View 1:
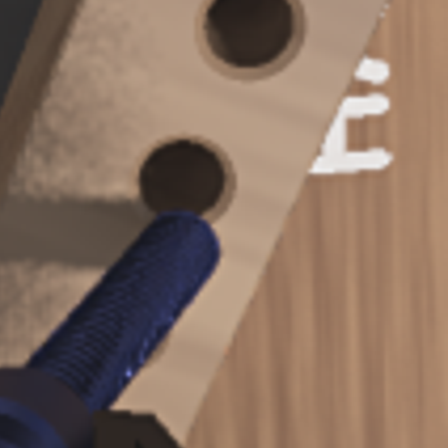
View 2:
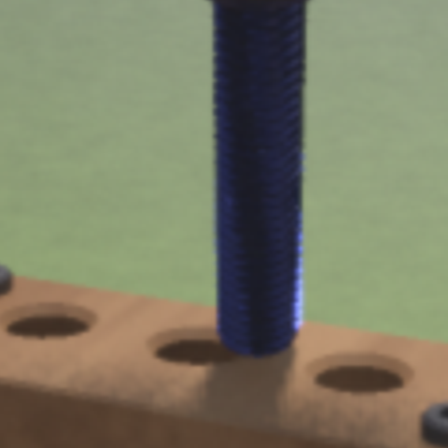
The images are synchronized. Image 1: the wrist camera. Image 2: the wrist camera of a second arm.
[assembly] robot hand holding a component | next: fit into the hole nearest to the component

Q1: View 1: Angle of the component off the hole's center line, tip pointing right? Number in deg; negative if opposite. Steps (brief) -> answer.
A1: Tip at (183, 246)
30 mm back along its center line: (69, 384)
If it were straight, that would be at (207, 397)
The difference has a component of 134.3 px left
At about 12.2 px/mm, that's 134.3 / 12.2 = 11.0 mm
Its tail end leans asin(11.0 / 30) = 22° that way, so its tip points right
Answer: 22
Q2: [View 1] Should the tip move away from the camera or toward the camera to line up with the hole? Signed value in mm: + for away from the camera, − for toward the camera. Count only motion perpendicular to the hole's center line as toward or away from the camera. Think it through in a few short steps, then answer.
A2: View 1: tip at (183, 246), hole at (182, 184)
View 2: tip at (258, 331), hole at (198, 345)
Let g be the gap along the axis, d the offset away from view 1's camera, and s the offset to the right in view 1
s ≈ -0.9 mm
In view 1 it looks 5.8 mm out along the axis: 0.39 g + 0.92 d + 0.01 s = 5.8
In view 2 it looks 1.3 mm out along the axis: 0.93 g + 0.04 d + 0.36 s = 1.3
Solving: g = 1.5 mm, d = 5.7 mm
Answer: -5.7
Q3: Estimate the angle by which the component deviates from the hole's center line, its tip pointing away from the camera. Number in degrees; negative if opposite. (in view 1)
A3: 4
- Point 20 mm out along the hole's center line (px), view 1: (197, 274)
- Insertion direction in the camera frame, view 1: [0.02, -0.43, 0.90]
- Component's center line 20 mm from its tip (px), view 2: (258, 161)
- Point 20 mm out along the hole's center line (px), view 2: (199, 139)
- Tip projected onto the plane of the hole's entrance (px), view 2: (257, 346)
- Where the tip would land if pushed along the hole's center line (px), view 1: (182, 239)
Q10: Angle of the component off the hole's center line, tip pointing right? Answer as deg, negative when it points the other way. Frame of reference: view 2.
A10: 1
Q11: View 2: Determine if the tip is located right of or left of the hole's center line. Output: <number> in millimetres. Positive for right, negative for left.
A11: 5.7
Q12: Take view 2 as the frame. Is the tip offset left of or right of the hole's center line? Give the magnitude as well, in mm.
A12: Right, 5.7 mm
